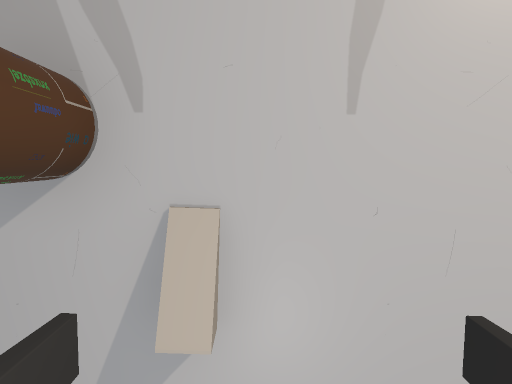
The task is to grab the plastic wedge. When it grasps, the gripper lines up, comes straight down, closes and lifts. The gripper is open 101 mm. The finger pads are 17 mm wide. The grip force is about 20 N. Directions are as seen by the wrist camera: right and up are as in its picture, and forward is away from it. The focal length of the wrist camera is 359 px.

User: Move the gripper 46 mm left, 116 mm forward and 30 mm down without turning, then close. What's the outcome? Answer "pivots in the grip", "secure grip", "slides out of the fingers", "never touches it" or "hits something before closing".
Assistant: secure grip

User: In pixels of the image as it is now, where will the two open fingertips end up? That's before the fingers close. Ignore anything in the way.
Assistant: [98, 311] and [271, 312]

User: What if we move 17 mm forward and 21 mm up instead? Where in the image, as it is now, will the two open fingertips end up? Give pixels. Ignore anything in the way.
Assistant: [105, 252] and [432, 255]

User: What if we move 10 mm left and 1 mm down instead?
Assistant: [38, 346] and [424, 349]

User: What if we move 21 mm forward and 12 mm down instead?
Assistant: [111, 352] and [425, 354]

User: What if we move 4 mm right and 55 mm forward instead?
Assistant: [153, 287] and [396, 289]

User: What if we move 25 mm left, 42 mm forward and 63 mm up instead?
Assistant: [66, 131] and [333, 133]

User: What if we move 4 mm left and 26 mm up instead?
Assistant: [62, 245] and [448, 247]
